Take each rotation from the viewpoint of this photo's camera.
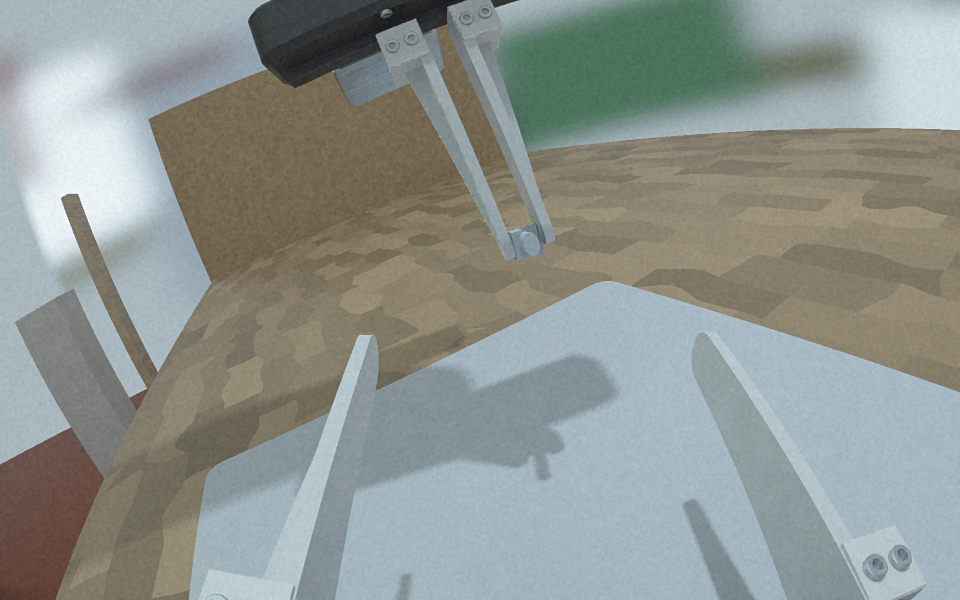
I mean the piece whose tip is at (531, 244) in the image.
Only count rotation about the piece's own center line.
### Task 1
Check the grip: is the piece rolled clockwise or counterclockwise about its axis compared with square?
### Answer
clockwise
